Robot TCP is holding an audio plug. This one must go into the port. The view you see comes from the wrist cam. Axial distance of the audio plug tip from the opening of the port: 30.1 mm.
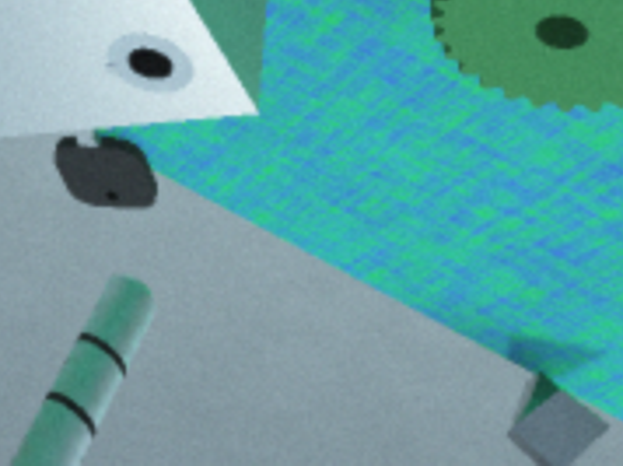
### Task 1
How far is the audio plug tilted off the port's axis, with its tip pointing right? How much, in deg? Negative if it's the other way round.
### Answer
18
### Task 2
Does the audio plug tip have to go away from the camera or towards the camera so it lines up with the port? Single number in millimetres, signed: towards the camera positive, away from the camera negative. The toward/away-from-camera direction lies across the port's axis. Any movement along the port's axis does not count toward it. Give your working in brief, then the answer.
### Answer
Tip at [136, 288], port at [150, 63]
Gap along the axis ≈ 30.1 mm
Pushed straight in, it lands at [167, 81]
Its miss has a component of 13.2 px away from the camera
Scale that way ≈ 4.46 px/mm
Offset = 13.2 / 4.46 = 3.0 mm
=> 3.0
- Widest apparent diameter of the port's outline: 48 px
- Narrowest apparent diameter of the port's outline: 29 px
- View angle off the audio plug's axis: 64 degrees
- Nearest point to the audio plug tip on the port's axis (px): [115, 268]
